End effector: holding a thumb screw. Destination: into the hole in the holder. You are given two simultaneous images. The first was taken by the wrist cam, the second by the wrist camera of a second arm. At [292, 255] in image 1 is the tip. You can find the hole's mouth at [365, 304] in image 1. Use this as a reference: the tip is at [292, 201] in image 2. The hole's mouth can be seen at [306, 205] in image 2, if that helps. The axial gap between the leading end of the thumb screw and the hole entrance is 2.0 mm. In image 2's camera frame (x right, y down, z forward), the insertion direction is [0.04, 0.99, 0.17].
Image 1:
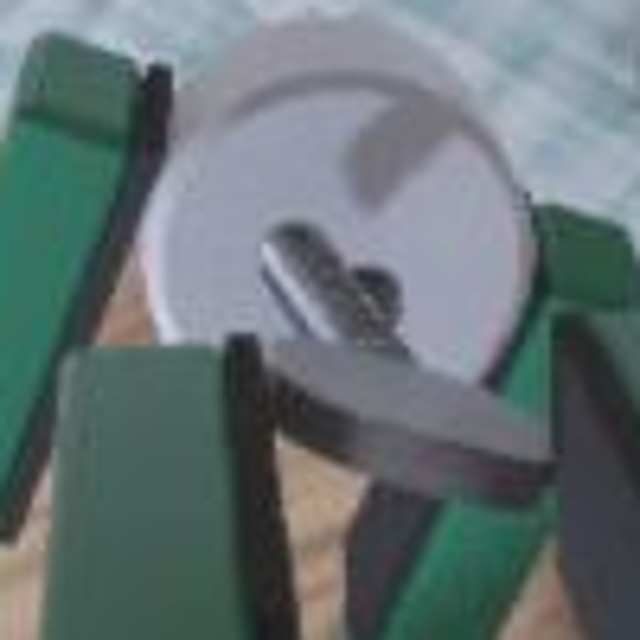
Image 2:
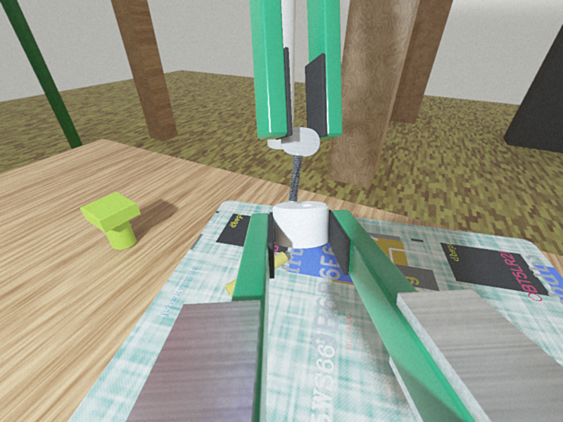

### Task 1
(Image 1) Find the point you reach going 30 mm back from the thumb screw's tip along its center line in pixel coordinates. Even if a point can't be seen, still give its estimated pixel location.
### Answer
[396, 406]

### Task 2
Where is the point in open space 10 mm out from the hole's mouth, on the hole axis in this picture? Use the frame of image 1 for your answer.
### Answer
[377, 350]

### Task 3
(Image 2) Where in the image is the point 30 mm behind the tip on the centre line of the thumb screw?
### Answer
[299, 146]

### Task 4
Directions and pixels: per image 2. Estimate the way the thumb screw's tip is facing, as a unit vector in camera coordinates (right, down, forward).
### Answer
[-0.12, 0.99, 0.11]

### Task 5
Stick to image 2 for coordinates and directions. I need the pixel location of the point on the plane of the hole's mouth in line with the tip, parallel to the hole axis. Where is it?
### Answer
[292, 205]

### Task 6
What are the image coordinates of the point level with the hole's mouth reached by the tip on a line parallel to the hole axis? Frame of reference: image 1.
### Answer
[291, 247]

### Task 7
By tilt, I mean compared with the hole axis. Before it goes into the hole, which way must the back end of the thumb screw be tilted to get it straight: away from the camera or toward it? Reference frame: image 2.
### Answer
The back end must be tilted 4° toward the camera.

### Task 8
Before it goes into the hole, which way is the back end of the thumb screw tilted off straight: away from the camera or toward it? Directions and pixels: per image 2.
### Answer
The back end is tilted 4° away from the camera.

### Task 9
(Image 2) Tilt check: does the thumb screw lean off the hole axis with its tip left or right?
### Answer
left

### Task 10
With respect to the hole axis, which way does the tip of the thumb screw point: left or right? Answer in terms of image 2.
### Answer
left

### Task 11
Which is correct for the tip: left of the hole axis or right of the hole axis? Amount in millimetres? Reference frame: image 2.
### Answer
left, 7 mm

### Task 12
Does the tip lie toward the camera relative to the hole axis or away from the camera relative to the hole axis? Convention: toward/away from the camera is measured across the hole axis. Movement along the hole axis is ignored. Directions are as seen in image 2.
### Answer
away

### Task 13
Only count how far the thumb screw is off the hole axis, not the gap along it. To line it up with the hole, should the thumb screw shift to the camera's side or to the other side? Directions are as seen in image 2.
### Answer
the camera's side

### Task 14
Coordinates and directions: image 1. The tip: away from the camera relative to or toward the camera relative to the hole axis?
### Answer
toward

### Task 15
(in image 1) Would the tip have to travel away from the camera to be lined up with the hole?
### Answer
yes

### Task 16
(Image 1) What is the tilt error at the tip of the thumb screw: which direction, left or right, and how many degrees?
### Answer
Left, 9°

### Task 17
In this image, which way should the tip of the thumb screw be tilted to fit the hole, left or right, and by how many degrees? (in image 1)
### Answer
Right, 9 degrees
